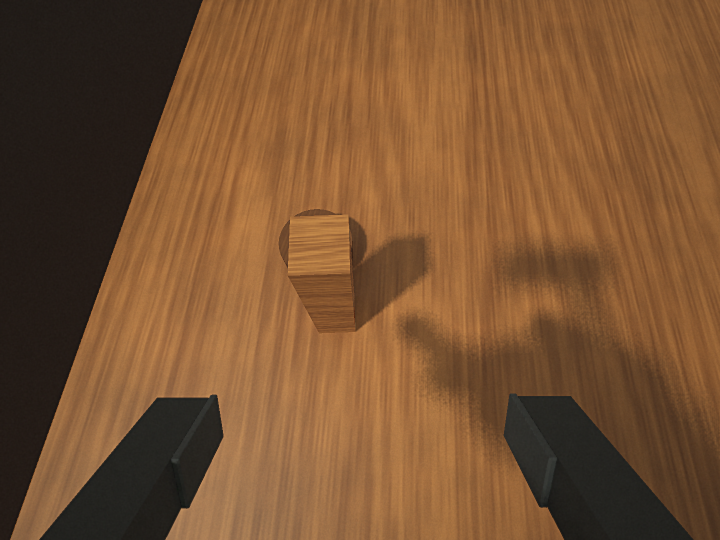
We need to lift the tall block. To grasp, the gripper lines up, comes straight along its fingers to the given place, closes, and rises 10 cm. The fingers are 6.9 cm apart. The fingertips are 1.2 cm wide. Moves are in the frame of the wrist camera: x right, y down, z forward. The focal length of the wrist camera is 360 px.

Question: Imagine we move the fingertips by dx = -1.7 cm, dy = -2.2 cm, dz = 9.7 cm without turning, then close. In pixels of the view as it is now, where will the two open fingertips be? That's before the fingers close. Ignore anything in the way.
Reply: (261, 295) and (395, 294)

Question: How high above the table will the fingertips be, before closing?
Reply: 7.0 cm

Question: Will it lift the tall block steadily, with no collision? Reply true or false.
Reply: true

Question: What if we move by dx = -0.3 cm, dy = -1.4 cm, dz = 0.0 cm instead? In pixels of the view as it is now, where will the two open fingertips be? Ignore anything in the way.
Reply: (210, 357) and (494, 356)

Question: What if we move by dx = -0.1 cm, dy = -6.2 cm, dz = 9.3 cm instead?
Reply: (289, 216) and (427, 215)
